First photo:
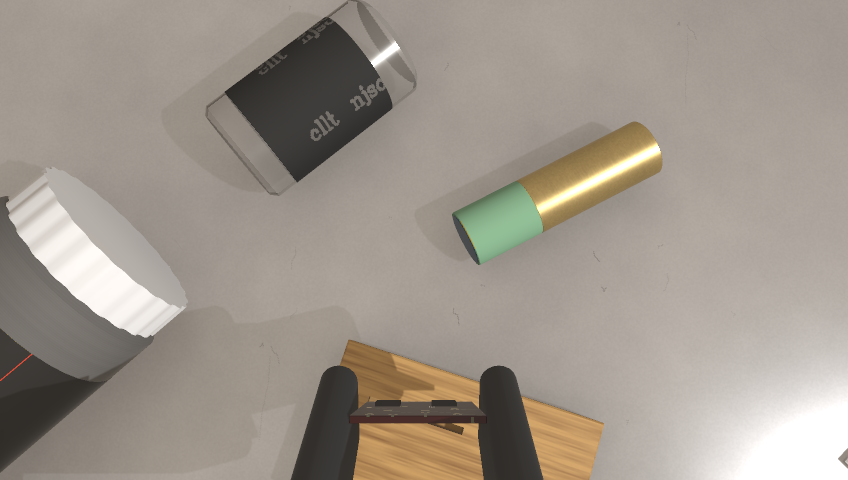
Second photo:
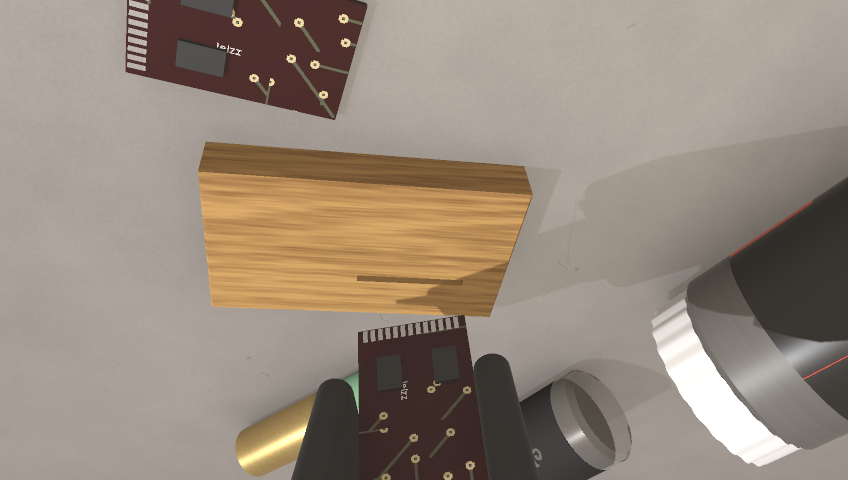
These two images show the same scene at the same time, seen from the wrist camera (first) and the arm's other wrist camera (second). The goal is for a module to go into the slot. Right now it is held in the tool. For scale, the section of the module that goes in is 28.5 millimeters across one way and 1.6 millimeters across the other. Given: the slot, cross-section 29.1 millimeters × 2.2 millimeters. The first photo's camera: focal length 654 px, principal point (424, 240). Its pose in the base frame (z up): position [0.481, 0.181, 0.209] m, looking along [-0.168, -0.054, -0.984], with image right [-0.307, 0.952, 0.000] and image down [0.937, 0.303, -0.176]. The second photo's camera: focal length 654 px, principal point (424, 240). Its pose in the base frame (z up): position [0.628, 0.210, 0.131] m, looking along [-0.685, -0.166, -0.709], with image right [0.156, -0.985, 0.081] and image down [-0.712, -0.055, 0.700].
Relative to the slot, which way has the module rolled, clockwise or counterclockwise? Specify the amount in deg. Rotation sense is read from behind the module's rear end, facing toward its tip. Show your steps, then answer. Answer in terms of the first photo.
Across its tip, its midline runs from (367, 404) to (471, 404)
Matched to the slot, that would run from (370, 387) to (468, 420)
So it's rolled about 18° counterclockwise
Answer: counterclockwise, 18°
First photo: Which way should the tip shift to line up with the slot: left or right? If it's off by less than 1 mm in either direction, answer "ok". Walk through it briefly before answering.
Tip at (419, 404), slot at (415, 415)
Gap along the axis ≈ 11.9 mm
Pushed straight in, it lands at (419, 401)
Its miss has a component of 4.3 px right
Scale that way ≈ 3.42 px/mm
Offset = 4.3 / 3.42 = 1.3 mm
Answer: left
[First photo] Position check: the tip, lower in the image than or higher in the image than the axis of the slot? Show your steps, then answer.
Tip at (419, 404), slot at (415, 415)
Gap along the axis ≈ 11.9 mm
Pushed straight in, it lands at (419, 401)
Its miss has a component of 14.1 px toward the top of the picture
Scale that way ≈ 3.52 px/mm
Offset = 14.1 / 3.52 = 4.0 mm
Answer: higher
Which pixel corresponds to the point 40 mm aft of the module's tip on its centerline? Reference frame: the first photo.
(418, 417)
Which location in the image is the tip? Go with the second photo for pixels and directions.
(411, 324)
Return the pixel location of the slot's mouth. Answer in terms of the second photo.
(410, 280)
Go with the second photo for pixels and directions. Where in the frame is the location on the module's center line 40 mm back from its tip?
(423, 468)
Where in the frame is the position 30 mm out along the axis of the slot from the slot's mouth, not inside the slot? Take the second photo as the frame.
(418, 373)
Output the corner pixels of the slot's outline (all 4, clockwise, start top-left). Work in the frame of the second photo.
(357, 275), (463, 280), (461, 285), (356, 280)
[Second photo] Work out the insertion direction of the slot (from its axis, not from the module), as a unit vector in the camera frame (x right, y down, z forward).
[-0.08, -0.70, 0.71]
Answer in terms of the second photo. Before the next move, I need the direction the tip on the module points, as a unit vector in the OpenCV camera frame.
[-0.08, -0.70, 0.71]
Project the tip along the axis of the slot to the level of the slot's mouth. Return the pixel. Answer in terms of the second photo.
(408, 290)
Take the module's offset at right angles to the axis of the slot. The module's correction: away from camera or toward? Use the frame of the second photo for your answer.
Toward the camera.
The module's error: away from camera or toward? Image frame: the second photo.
Away from the camera.
